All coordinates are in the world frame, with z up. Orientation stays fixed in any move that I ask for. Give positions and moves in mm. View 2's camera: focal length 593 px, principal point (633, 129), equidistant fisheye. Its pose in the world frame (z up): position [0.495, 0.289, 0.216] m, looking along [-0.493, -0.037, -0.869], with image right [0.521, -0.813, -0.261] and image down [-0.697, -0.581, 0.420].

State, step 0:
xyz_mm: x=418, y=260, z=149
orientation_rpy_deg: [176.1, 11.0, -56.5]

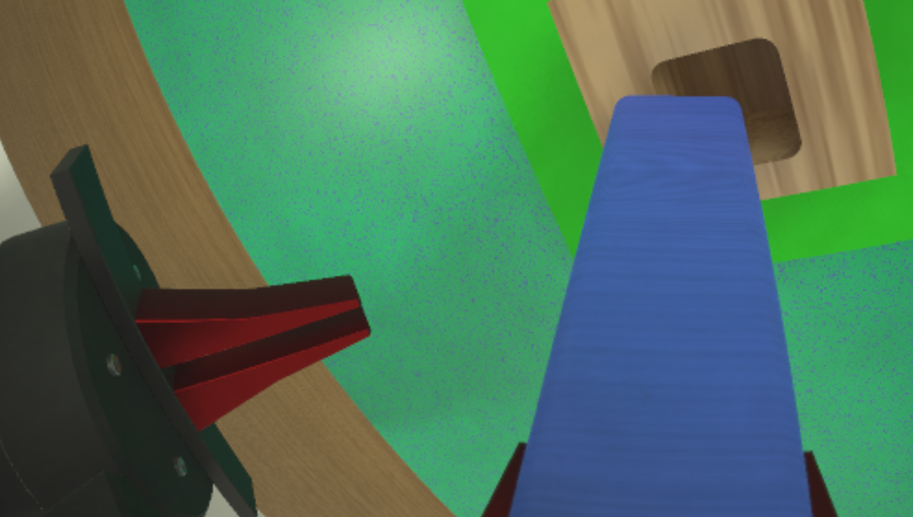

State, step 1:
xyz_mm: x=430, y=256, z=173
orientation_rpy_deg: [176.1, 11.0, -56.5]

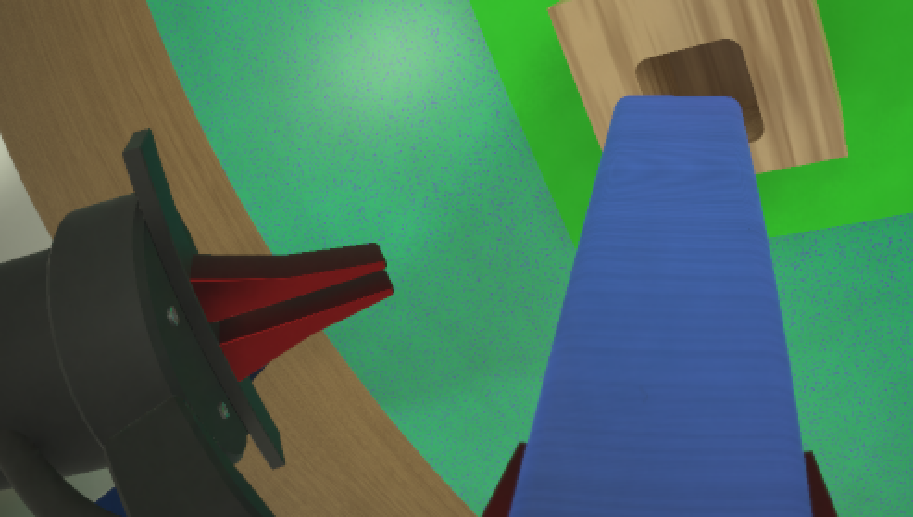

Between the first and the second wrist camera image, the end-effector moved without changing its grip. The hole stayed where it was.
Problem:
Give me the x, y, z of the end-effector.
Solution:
x=430, y=256, z=173
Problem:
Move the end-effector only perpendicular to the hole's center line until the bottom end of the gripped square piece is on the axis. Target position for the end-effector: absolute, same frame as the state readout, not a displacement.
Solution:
x=434, y=257, z=173
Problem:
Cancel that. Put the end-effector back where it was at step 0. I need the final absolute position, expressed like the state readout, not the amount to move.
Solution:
x=418, y=260, z=149
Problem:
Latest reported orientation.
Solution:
[176.1, 11.0, -56.5]
